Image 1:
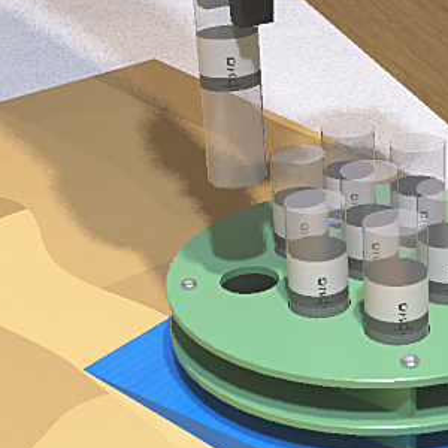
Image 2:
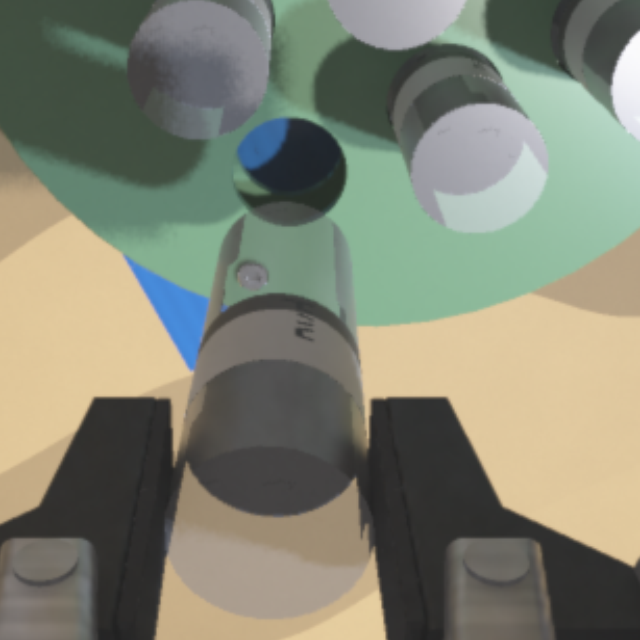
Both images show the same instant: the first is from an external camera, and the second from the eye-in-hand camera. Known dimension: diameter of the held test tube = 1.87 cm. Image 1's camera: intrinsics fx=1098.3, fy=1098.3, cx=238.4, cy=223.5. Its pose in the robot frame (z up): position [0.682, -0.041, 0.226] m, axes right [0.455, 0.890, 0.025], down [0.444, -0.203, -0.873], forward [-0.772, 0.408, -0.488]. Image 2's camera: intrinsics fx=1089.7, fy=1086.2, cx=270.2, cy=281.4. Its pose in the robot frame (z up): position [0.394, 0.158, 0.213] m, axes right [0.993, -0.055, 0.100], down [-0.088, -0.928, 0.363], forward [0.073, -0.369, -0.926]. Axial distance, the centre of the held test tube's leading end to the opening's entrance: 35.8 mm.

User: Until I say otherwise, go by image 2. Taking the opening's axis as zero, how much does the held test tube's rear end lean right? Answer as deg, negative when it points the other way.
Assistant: -1

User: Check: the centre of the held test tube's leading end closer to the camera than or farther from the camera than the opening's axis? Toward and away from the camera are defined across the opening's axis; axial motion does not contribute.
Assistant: Farther

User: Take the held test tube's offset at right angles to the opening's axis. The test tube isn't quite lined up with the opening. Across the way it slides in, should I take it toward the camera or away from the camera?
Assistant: toward

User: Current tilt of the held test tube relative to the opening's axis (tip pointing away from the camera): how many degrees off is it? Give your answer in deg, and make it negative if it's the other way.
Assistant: 1

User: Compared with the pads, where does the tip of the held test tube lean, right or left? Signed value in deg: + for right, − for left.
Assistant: 2

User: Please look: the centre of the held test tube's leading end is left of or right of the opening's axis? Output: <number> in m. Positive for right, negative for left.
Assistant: -0.001

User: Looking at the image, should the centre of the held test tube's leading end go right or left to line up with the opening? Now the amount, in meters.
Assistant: 0.001 m right
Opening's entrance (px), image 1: (249, 279)
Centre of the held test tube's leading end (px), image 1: (237, 179)
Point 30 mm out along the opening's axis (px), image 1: (243, 196)
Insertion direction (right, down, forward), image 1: [0.07, 0.91, 0.41]
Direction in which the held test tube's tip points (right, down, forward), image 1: [0.07, 0.92, 0.39]
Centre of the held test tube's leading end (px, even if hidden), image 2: (285, 261)
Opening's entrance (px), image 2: (289, 172)
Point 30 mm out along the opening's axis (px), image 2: (289, 239)
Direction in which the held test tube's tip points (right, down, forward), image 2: [0.04, -0.40, 0.91]
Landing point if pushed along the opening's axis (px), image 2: (285, 178)
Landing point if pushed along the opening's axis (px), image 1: (245, 279)

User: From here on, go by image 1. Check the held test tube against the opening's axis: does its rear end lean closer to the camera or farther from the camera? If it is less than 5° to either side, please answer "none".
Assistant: none
